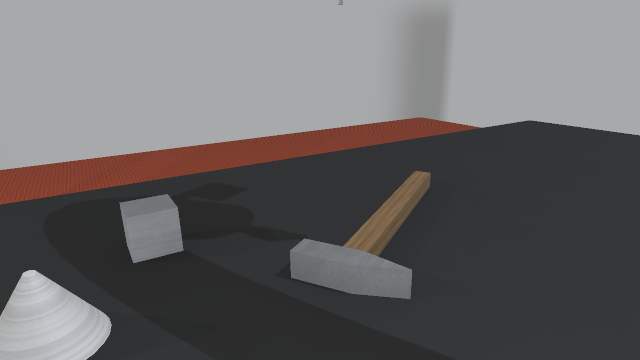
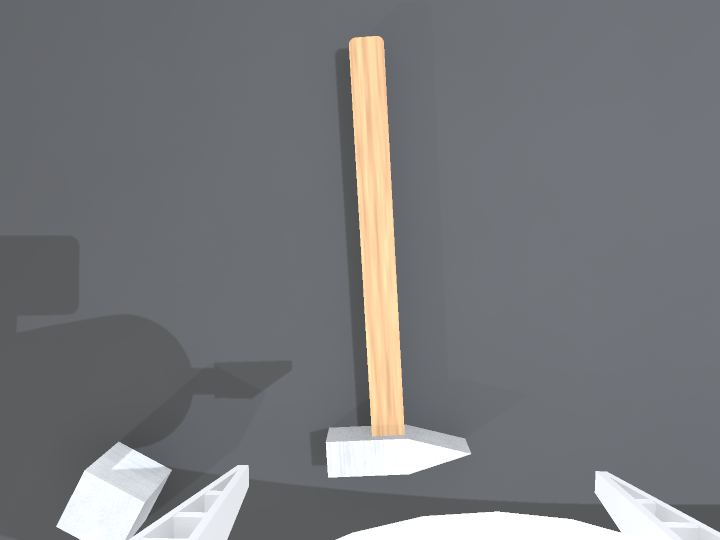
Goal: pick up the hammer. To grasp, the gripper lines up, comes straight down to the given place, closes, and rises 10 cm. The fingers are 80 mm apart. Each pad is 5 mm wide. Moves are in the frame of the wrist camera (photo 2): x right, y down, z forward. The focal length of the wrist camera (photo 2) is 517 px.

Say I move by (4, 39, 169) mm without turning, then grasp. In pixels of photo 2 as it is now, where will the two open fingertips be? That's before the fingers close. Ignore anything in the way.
(321, 424) and (464, 426)

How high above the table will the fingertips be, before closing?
12 mm

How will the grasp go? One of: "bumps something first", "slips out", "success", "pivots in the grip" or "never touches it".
success
